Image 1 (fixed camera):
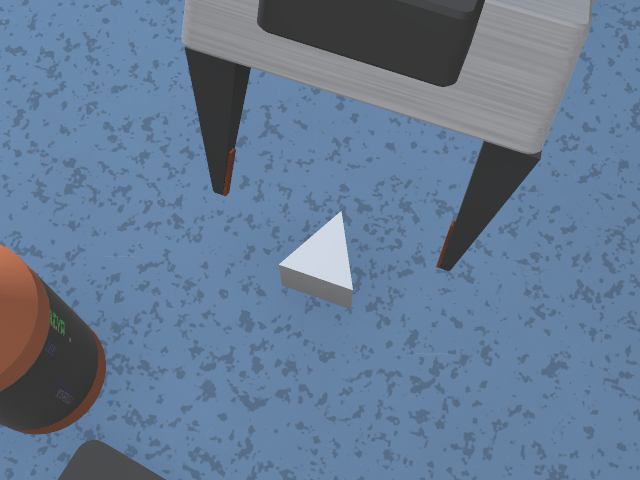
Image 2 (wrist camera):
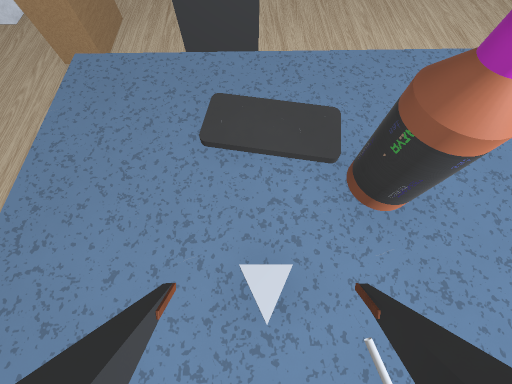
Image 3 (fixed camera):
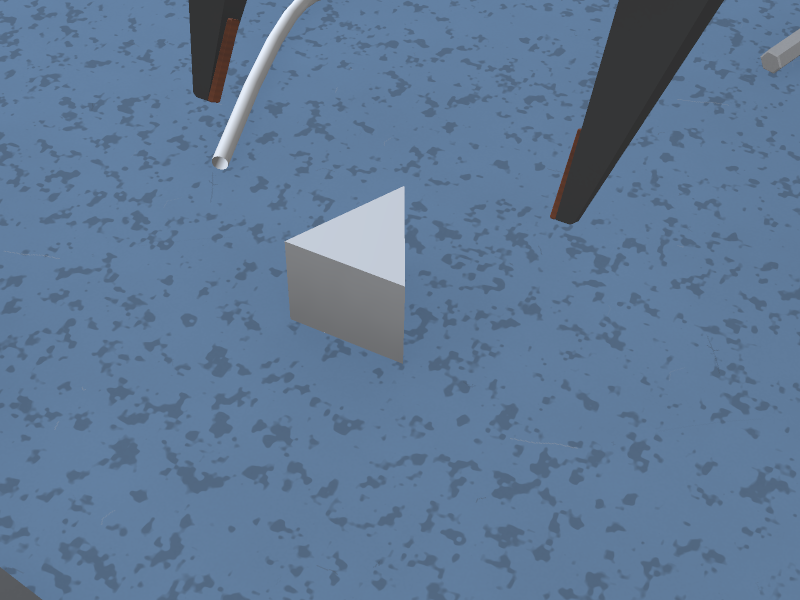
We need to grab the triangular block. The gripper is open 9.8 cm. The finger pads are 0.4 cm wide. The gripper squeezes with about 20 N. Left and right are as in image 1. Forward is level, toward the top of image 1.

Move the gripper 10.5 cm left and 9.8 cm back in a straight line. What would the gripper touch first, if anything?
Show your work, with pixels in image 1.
Path of the gripper's tip: (330, 229) to (67, 456)
Height above the table: 5.8 cm to 5.8 cm
After 8.2 cm, a finger hits the bottle at (65, 310).
Answer: The bottle
